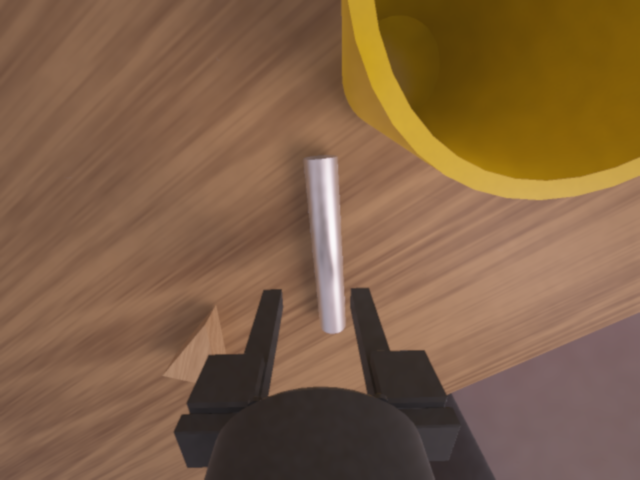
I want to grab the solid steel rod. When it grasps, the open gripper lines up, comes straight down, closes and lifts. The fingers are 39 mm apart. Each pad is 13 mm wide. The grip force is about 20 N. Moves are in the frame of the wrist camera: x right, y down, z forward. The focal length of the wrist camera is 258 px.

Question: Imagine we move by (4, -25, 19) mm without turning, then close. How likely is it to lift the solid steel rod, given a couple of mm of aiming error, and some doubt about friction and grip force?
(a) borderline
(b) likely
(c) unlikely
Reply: b

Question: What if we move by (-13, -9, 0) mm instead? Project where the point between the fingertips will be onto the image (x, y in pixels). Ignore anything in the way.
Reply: (295, 280)

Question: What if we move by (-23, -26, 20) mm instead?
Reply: (281, 249)

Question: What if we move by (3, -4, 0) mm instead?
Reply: (322, 289)
